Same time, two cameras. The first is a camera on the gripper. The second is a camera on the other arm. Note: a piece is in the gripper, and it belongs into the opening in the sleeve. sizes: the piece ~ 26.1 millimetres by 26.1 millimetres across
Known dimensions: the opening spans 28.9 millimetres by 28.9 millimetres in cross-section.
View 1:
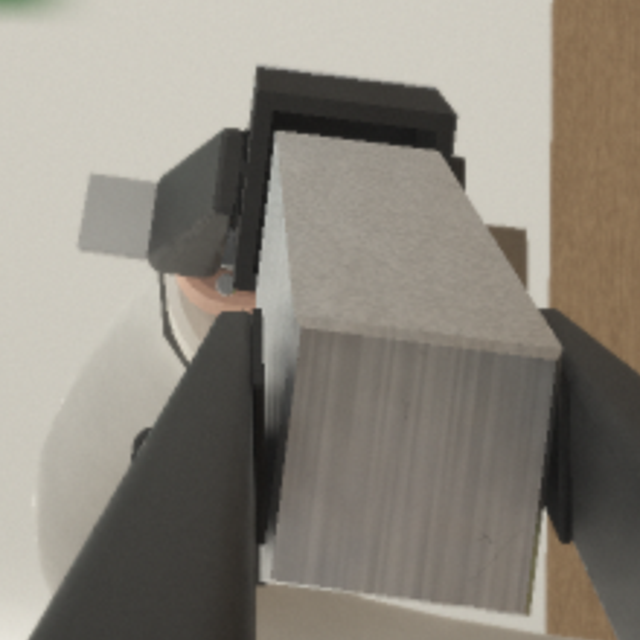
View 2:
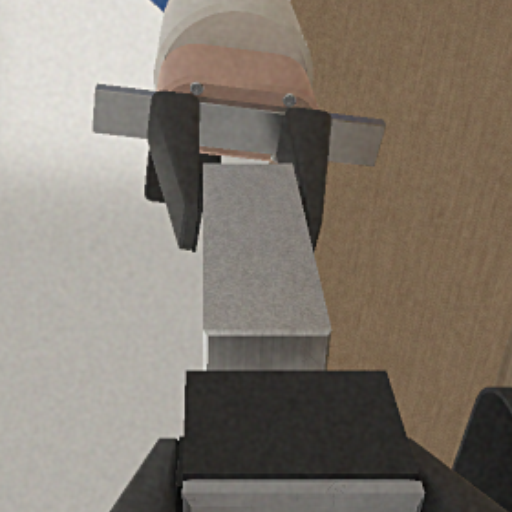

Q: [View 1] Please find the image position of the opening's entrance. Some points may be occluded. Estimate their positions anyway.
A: [344, 202]
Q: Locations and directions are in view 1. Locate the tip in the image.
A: [346, 220]
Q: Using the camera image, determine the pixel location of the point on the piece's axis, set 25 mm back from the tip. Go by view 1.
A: [363, 281]
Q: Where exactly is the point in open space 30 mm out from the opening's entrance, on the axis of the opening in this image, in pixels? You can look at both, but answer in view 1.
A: [362, 268]
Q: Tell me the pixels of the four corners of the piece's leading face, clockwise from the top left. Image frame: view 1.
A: [280, 134], [432, 154], [413, 305], [261, 286]
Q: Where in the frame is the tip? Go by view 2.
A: [265, 379]
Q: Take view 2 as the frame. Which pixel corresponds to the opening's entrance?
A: [280, 438]
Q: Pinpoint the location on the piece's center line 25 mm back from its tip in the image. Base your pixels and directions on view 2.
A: [256, 300]
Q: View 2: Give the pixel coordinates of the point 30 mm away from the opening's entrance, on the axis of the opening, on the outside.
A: [267, 327]
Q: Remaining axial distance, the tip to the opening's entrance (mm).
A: 17 mm
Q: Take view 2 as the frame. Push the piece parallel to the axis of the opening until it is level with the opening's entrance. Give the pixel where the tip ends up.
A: [272, 447]
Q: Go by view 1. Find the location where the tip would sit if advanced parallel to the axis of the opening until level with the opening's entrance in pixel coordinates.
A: [338, 187]
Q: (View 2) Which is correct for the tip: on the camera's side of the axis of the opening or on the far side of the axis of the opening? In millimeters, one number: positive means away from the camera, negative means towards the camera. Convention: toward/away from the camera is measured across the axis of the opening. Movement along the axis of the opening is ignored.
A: 2
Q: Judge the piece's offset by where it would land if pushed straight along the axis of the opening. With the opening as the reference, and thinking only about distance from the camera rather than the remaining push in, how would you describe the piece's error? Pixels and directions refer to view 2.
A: Further from the camera than the target
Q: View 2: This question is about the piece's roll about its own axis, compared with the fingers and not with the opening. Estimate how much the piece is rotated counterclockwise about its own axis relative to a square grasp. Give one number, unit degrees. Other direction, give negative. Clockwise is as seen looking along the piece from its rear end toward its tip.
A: -8
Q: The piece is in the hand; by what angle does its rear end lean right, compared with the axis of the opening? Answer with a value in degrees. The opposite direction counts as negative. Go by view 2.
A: 0
